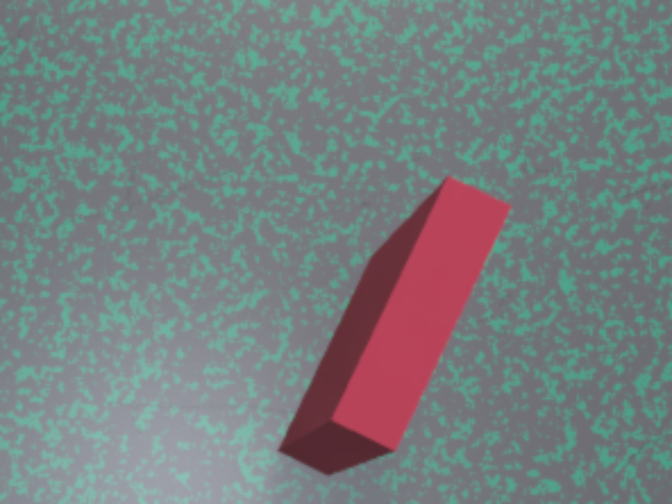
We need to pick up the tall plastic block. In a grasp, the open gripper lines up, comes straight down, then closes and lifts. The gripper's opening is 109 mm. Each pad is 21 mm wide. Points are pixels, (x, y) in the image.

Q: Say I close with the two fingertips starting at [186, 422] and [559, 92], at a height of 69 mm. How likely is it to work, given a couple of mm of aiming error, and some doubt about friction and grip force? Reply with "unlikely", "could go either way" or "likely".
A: could go either way
